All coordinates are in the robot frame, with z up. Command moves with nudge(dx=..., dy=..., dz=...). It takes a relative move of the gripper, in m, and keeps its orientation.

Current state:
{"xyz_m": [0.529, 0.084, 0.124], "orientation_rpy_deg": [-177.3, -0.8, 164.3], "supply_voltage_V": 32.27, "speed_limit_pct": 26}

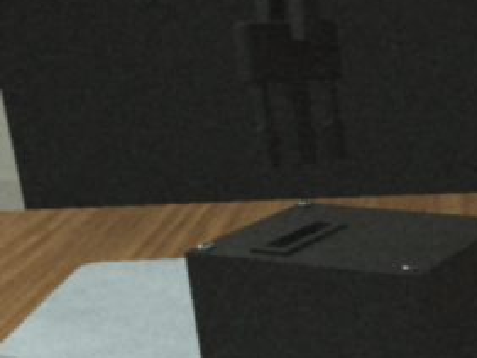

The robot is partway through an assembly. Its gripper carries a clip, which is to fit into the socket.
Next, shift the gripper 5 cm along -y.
nudge(dx=0.000, dy=-0.050, dz=0.000)
